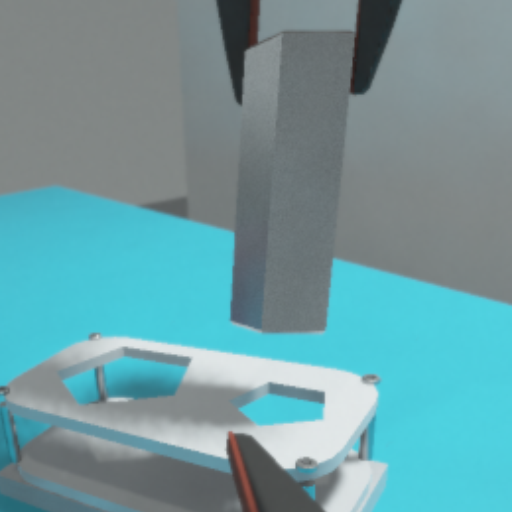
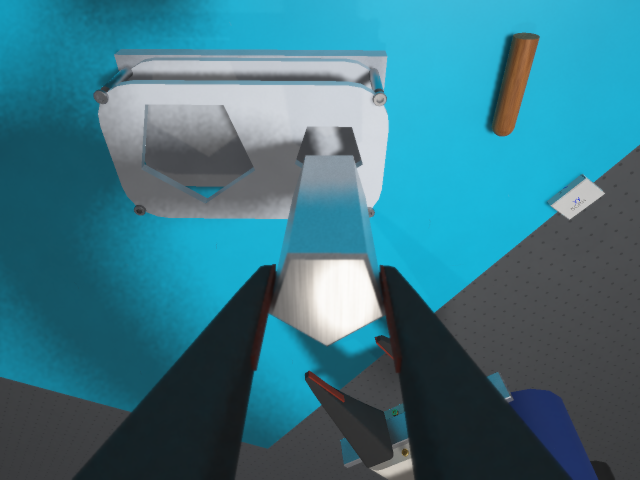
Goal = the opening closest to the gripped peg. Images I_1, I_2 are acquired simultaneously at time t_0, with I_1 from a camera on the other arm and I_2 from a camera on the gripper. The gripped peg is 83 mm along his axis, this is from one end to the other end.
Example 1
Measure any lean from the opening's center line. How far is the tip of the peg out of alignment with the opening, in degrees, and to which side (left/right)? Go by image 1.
3.9 degrees, left
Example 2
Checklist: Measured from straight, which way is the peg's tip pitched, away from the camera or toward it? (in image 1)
The tip is pitched 11.6° toward the camera.
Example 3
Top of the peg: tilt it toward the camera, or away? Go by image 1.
Toward
